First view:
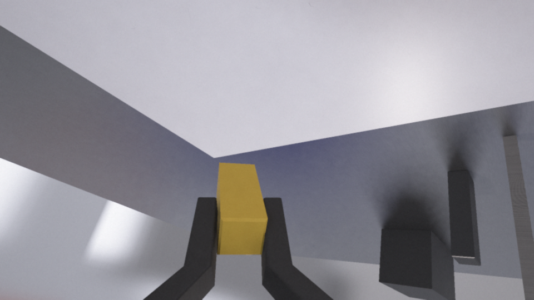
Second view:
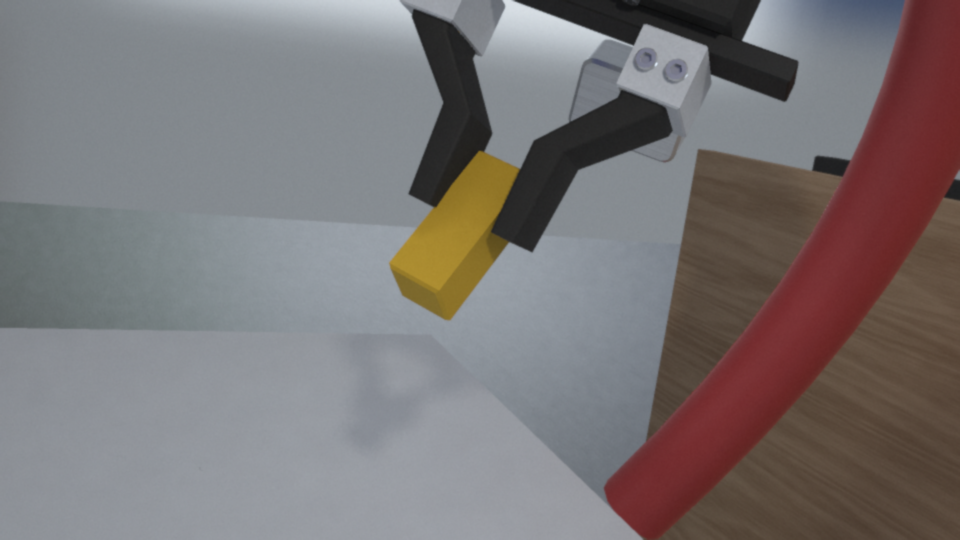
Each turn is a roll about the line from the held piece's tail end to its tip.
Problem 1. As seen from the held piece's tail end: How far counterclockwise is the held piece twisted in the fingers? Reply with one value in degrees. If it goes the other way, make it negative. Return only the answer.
-5
